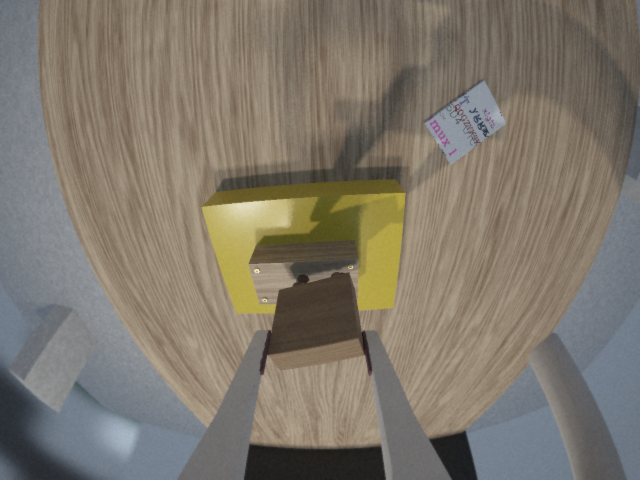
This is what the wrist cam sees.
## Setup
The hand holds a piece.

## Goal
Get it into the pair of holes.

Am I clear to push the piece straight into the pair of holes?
No. Turn the piece 14.0° clockwise, as seen from its back end. Shift the piece 4 mm to the right and 3 mm away from the viewer. Then push it straight in.

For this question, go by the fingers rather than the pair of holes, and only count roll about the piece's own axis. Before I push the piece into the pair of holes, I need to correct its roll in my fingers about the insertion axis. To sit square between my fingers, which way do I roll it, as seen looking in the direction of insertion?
Clockwise

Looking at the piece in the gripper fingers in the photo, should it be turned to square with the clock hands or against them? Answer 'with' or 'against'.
with

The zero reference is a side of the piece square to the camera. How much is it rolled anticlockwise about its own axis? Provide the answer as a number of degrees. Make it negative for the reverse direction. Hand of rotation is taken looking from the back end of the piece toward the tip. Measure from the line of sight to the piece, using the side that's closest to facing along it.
19.1
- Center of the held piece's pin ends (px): [317, 281]
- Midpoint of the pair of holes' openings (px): [322, 278]
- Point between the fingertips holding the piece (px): [316, 333]
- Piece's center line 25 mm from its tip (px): [316, 306]
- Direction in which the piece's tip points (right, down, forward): [0.00, -0.50, 0.87]
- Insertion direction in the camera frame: [0.01, -0.52, 0.86]
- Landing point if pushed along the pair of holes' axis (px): [317, 275]
